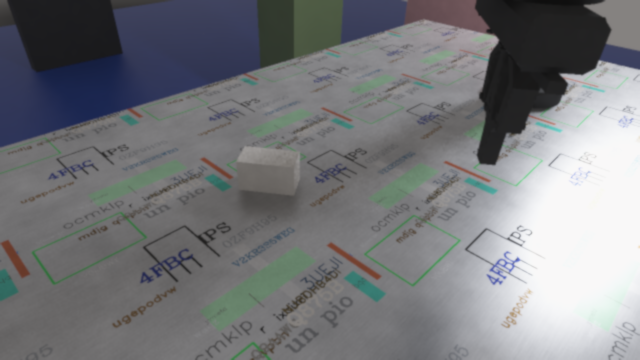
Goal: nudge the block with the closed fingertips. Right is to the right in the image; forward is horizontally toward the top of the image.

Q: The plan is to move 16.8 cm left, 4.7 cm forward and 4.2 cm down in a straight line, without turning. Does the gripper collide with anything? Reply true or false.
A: false
